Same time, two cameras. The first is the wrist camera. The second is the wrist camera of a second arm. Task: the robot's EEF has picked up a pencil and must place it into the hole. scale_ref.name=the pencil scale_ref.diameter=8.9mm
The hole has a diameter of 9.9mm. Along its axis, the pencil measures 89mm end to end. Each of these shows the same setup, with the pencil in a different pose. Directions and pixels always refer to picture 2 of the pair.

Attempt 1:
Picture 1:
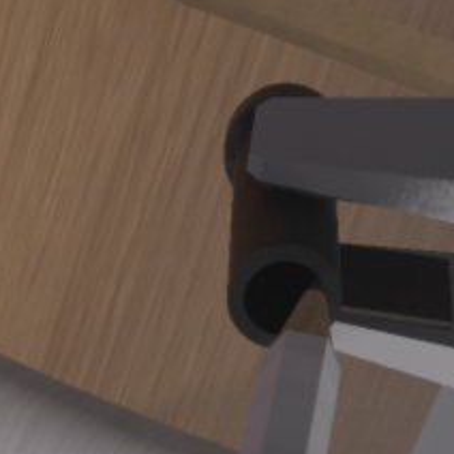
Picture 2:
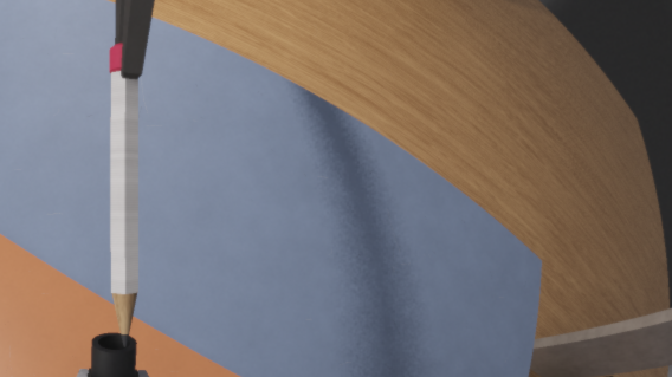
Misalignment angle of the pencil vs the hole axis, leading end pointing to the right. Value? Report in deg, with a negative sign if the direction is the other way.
3
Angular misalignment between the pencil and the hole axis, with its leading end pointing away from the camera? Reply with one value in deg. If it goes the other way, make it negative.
-7
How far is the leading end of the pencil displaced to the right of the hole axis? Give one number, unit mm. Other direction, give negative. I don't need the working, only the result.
3.3

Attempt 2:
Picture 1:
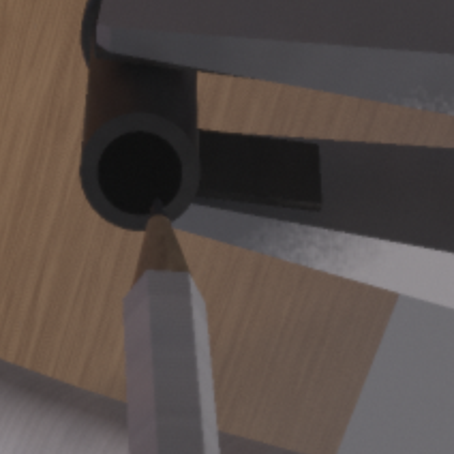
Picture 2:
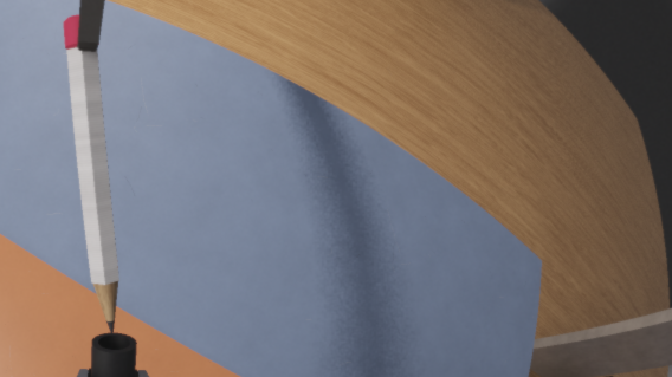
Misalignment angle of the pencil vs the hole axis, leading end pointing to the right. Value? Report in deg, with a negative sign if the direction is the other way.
8
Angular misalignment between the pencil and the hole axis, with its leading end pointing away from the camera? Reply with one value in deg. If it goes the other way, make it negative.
4
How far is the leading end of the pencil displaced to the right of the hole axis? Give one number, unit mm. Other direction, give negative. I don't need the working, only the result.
-0.8

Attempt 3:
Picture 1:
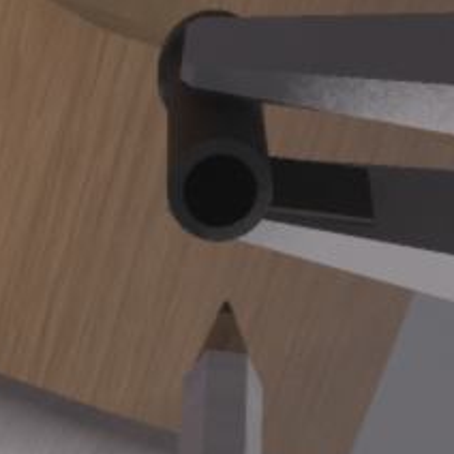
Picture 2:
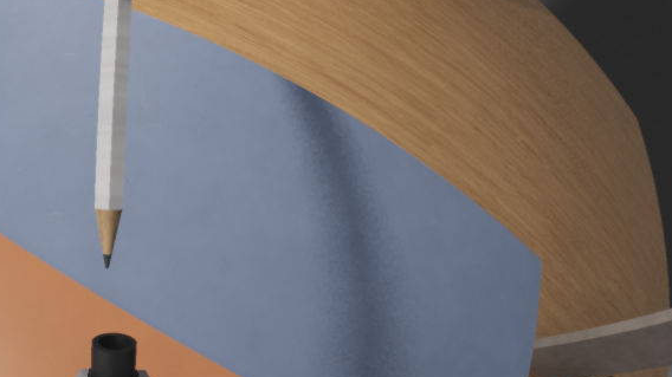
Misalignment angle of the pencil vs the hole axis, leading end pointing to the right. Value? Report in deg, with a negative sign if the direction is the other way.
0
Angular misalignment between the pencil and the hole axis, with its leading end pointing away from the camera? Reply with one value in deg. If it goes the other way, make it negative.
-3
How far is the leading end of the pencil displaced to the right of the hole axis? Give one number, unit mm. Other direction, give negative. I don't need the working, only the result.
-2.8

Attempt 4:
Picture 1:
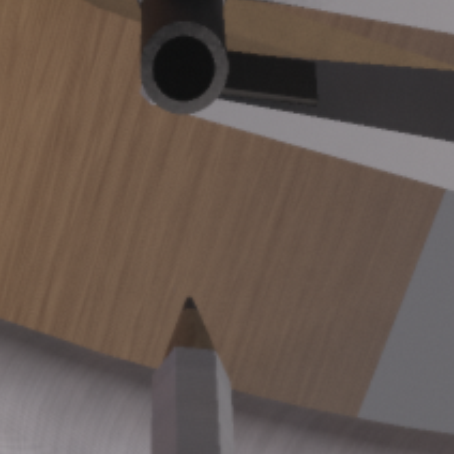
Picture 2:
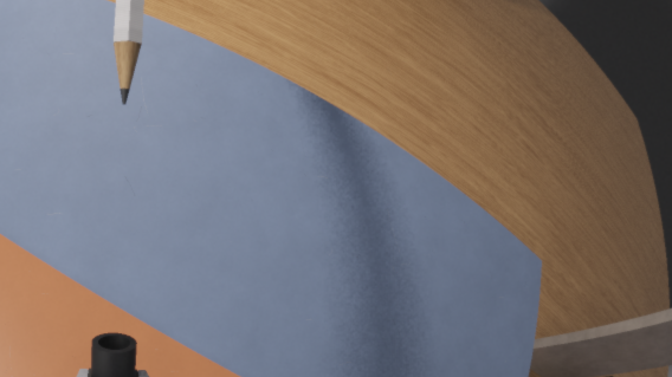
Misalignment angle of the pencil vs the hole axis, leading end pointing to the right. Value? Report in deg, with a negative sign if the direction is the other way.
0
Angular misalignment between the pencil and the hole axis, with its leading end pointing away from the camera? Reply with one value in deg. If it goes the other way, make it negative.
0
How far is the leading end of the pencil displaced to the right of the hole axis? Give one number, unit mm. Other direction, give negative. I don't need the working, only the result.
0.0

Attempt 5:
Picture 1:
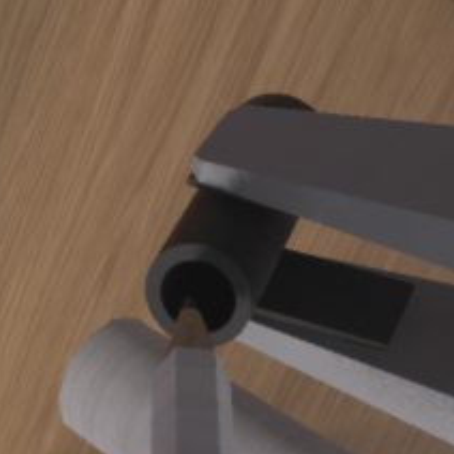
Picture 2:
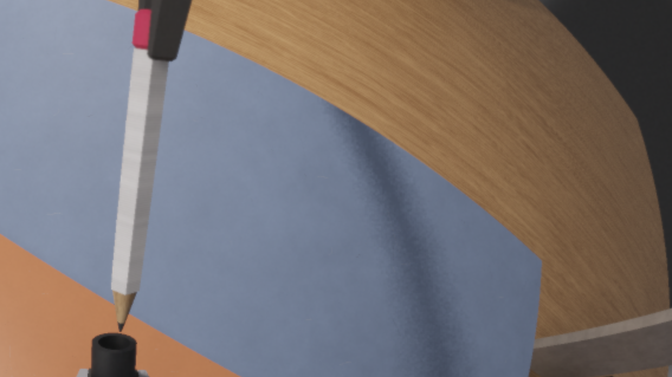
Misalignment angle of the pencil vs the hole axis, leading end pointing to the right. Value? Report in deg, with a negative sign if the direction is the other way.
-3
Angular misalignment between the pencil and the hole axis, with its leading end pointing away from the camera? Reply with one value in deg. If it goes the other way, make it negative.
17
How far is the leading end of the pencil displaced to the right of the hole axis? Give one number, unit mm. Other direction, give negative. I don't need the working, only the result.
1.8
